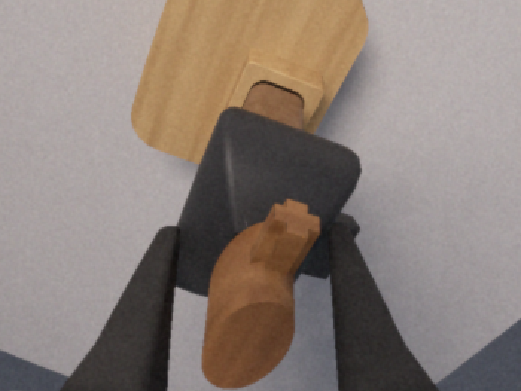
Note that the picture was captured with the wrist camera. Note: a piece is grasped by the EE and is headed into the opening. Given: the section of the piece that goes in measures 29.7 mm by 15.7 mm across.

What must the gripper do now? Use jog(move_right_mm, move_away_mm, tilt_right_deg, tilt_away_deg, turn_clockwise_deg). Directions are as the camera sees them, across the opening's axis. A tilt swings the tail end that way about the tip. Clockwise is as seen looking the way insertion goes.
jog(0.2, 0.0, 0, 0, 0)
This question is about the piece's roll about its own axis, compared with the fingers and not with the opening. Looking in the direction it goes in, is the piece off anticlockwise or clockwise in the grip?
clockwise
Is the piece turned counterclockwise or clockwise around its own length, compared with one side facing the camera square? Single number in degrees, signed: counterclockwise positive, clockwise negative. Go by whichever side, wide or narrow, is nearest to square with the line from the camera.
-17
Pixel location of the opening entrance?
(262, 128)
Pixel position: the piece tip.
(261, 128)
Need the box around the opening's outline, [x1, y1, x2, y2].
[219, 75, 309, 174]
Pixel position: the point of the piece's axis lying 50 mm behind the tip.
(250, 256)
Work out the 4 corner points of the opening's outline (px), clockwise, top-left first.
(255, 75), (309, 96), (269, 174), (219, 158)
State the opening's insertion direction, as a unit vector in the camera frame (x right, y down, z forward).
[-0.12, -0.59, 0.80]
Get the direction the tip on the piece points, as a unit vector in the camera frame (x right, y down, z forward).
[-0.11, -0.59, 0.80]
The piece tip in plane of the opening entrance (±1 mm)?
Yes
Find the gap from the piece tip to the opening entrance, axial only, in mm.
0.2 mm
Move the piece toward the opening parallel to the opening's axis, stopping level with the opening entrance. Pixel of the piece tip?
(261, 128)
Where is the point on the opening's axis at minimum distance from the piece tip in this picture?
(262, 128)
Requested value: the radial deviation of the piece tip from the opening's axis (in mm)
0.2 mm
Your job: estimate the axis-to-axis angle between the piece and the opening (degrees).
0 degrees
